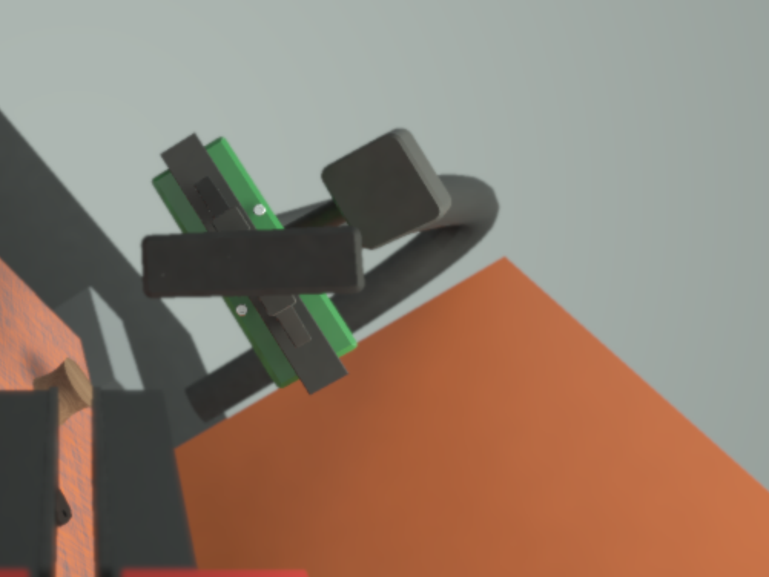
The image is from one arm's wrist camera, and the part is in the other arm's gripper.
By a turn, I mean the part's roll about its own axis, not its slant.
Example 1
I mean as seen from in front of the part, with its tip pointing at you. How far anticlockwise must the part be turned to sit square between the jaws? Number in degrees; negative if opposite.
29
